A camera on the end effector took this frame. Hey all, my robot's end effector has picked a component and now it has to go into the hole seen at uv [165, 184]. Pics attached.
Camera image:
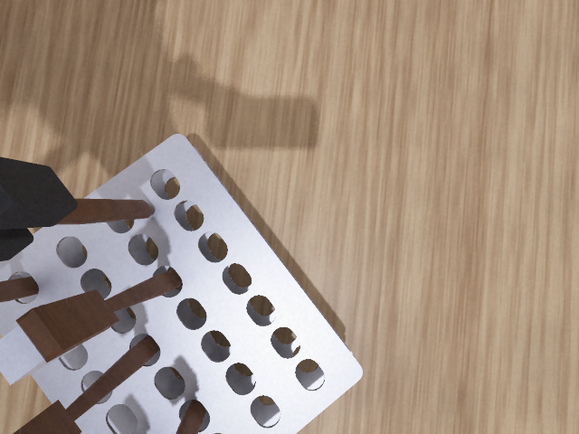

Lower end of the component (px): (147, 208)
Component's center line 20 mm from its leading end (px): (122, 209)
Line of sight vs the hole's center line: 21°
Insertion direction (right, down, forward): [-0.05, 0.07, 1.00]
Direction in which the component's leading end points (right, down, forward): [0.05, -0.03, 1.00]
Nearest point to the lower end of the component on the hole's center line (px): (164, 184)
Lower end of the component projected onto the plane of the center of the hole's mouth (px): (148, 209)
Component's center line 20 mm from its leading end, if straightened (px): (127, 204)

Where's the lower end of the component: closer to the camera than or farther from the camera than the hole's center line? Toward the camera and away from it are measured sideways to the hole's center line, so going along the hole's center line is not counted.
Farther

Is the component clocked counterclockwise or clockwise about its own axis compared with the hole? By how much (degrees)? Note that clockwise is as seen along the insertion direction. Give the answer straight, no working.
0°

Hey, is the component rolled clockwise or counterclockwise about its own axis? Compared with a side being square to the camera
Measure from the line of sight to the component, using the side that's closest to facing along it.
Counterclockwise

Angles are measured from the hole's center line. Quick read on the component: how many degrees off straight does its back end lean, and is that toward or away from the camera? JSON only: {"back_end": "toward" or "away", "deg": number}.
{"back_end": "away", "deg": 4}

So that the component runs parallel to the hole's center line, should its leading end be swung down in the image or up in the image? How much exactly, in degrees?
7° down

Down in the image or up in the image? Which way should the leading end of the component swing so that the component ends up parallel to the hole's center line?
Down

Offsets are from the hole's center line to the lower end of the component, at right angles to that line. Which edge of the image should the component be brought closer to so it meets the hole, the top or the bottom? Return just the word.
top

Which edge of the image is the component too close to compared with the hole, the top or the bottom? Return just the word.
bottom
